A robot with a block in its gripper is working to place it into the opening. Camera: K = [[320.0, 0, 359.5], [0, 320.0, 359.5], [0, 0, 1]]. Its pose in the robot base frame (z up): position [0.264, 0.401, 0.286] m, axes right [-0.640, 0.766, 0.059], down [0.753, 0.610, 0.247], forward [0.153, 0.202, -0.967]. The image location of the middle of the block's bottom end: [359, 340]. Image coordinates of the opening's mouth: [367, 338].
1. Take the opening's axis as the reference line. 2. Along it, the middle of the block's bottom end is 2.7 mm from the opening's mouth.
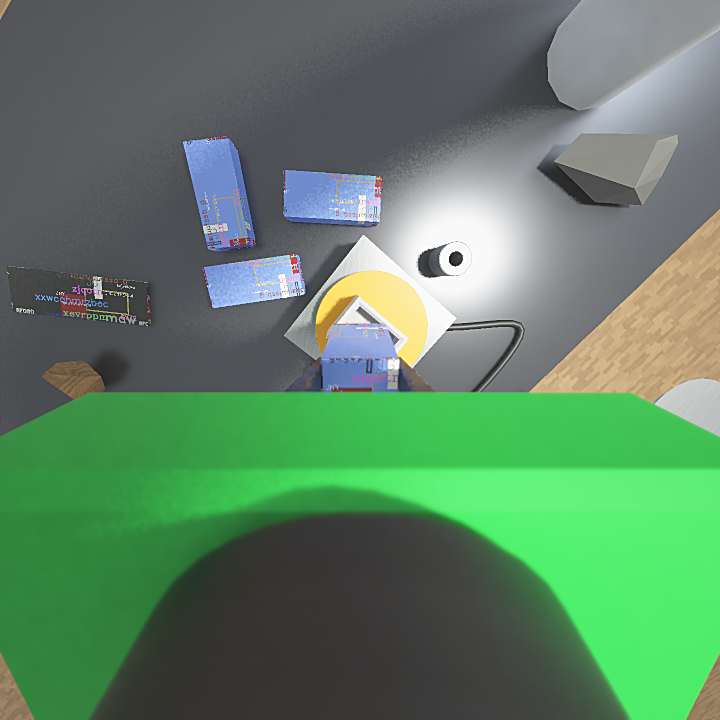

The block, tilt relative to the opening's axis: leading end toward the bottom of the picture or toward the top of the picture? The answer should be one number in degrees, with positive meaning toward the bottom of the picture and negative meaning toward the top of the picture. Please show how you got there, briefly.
Leading end at [359, 340]
50 mm back along its center line: [359, 366]
If it were straight, that would be at [366, 360]
The difference has a component of 6.0 px toward the bottom of the picture
At about 2.01 px/mm, that's 6.0 / 2.01 = 3.0 mm
Its back end leans asin(3.0 / 50) = 3° that way, so its leading end points toward the top of the picture
Answer: -3
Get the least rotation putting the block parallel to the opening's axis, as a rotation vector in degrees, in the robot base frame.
[0, -5, 0]
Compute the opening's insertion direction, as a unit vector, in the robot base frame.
[0.00, 0.00, -1.00]
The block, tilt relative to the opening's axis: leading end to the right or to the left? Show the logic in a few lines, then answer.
Leading end at [359, 340]
50 mm back along its center line: [359, 366]
If it were straight, that would be at [366, 360]
The difference has a component of 6.0 px to the left
At about 2.07 px/mm, that's 6.0 / 2.07 = 2.9 mm
Its back end leans asin(2.9 / 50) = 3° that way, so its leading end points to the right
Answer: Right
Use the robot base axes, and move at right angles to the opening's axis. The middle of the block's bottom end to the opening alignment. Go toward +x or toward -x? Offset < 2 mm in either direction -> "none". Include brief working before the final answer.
Move to the right ≈ 5.2 mm, along [-0.64, 0.77, 0.00]
Move toward the bottom of the picture ≈ -1.0 mm, along [0.77, 0.64, 0.00]
x: 5.2 × -0.64 + -1.0 × 0.77 = -4.1 mm
Answer: -x
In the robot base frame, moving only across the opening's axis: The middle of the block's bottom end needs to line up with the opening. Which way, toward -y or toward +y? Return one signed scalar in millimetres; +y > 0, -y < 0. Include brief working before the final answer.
Move to the right ≈ 5.2 mm, along [-0.64, 0.77, 0.00]
Move toward the bottom of the picture ≈ -1.0 mm, along [0.77, 0.64, 0.00]
y: 5.2 × 0.77 + -1.0 × 0.64 = 3.4 mm
Answer: 3.4
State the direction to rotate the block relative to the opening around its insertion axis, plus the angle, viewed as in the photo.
clockwise, 40°
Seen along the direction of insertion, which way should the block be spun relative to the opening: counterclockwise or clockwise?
It should be spun clockwise.
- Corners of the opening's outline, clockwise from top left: [359, 306], [400, 340], [375, 368], [335, 336]
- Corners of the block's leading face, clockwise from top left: [335, 324], [384, 324], [383, 356], [336, 356]
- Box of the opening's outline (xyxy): [335, 306, 400, 368]
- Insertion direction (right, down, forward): [-0.06, -0.25, 0.97]
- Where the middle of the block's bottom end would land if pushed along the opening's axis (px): [359, 339]
